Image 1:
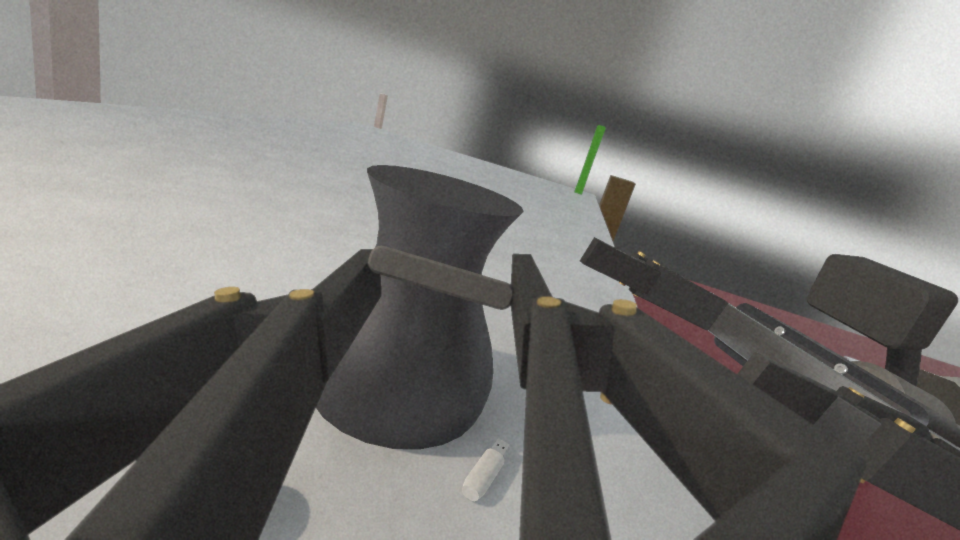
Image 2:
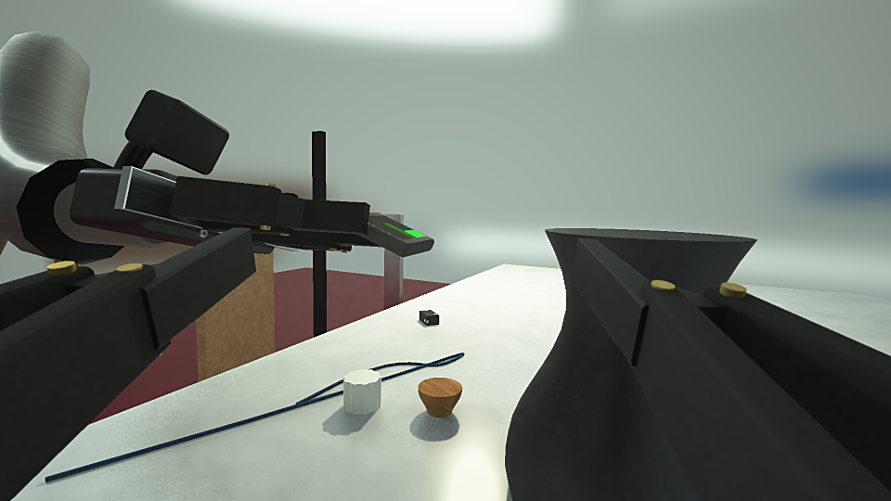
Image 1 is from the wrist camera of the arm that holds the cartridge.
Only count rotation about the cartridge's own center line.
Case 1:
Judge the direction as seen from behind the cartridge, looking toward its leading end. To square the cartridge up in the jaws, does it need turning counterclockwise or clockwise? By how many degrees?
counterclockwise, 15 degrees
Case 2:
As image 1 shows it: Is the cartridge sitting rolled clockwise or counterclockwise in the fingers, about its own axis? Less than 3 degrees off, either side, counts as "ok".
clockwise
